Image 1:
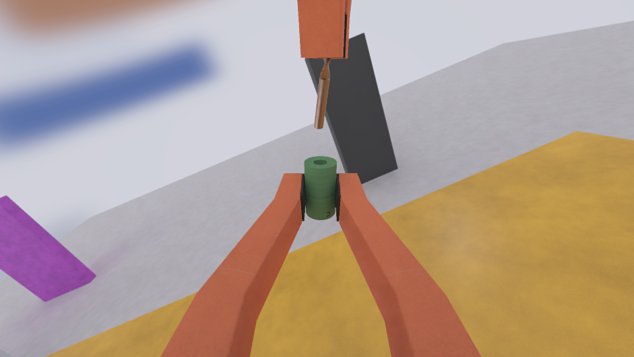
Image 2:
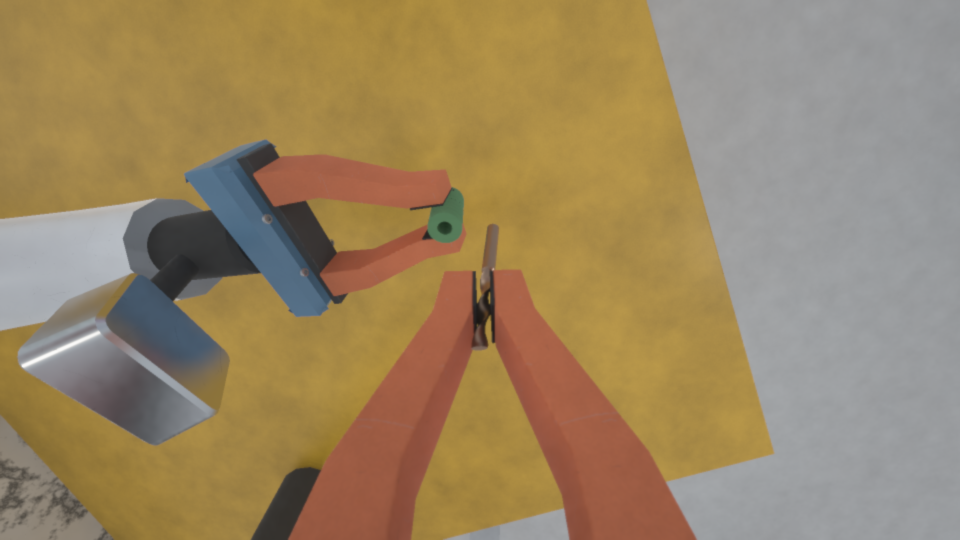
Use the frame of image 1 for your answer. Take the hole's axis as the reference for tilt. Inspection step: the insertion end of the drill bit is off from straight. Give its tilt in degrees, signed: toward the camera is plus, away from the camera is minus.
-8°
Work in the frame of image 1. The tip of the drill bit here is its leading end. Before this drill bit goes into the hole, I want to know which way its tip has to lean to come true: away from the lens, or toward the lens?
Toward the lens
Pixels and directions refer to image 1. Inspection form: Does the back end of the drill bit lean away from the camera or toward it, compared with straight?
The back end leans 8° toward the camera.
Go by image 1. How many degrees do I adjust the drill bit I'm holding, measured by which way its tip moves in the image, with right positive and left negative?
7°
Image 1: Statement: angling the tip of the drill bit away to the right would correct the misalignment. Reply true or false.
true
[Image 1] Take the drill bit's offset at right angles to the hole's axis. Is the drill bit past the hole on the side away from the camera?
Yes
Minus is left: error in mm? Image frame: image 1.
-1 mm
